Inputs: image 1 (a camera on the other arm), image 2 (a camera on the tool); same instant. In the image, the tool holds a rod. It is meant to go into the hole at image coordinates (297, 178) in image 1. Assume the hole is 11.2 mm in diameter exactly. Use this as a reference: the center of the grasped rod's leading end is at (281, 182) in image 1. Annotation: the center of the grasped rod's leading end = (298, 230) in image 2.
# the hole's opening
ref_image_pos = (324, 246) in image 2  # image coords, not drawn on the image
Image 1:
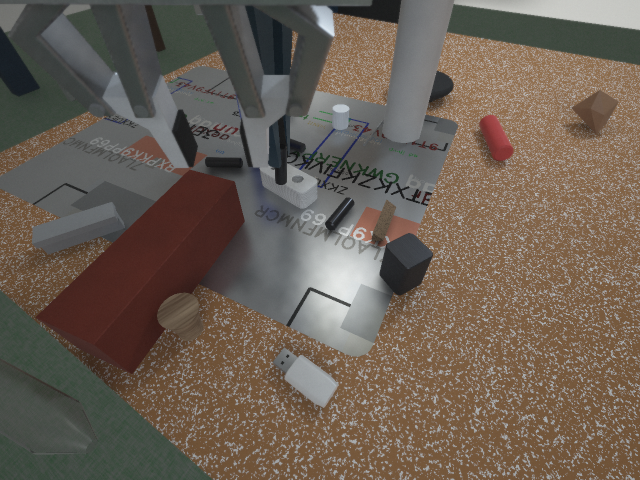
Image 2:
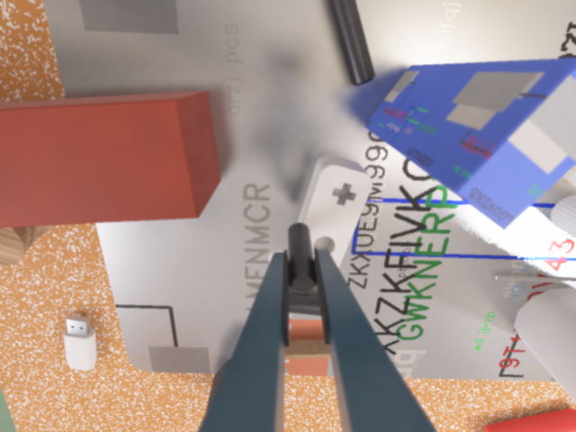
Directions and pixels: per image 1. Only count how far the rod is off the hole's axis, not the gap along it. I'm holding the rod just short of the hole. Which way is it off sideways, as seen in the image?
Left.
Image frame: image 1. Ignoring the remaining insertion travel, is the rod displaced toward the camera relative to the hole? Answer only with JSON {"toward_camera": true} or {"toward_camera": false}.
{"toward_camera": true}
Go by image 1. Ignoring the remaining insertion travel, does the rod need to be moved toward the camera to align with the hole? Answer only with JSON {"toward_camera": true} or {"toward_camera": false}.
{"toward_camera": false}
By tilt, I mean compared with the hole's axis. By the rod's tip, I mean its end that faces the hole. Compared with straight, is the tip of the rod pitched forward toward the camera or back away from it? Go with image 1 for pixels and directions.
The tip is pitched back away from the camera.
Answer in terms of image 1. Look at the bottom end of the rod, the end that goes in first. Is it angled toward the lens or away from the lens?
away
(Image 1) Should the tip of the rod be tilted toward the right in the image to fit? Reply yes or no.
yes
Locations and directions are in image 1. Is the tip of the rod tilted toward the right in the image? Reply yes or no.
no
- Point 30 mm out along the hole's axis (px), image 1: (295, 152)
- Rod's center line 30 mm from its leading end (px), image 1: (280, 155)
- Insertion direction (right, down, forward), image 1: [0.01, 0.66, 0.75]
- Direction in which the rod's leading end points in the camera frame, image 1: [-0.07, 0.65, 0.76]
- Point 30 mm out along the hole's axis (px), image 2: (332, 281)
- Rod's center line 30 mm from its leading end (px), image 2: (301, 269)
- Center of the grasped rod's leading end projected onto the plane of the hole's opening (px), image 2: (298, 228)
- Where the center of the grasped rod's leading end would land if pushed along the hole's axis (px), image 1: (281, 184)
